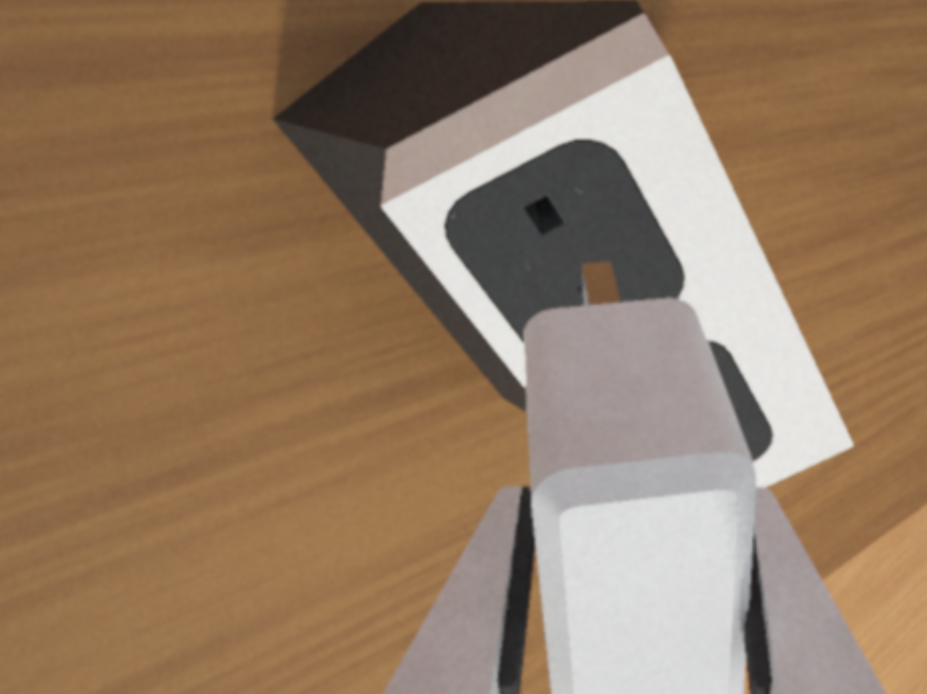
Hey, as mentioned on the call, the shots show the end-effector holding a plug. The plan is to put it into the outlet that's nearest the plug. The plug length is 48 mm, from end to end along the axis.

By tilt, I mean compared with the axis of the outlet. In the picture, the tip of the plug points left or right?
right
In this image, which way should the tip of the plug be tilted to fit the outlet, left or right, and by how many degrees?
Left, 1.9 degrees
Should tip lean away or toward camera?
toward
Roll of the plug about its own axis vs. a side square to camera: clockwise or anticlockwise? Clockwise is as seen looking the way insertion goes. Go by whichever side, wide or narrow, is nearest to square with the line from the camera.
Clockwise
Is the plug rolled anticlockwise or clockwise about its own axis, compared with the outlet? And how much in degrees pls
Clockwise, 24.7°
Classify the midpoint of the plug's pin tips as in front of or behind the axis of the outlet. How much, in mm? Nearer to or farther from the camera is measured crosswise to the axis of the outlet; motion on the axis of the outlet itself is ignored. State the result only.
In front, 14.9 mm
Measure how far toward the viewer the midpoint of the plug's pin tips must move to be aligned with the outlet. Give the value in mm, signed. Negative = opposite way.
-14.9
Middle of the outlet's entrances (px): [571, 257]
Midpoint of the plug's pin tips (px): [599, 345]
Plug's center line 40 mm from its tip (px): [640, 565]
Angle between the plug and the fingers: 10.7°
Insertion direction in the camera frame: [-0.19, -0.55, 0.82]
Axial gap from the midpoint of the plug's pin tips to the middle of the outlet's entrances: 44.8 mm
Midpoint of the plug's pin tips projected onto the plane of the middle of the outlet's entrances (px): [562, 191]
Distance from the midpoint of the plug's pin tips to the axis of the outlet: 15.0 mm
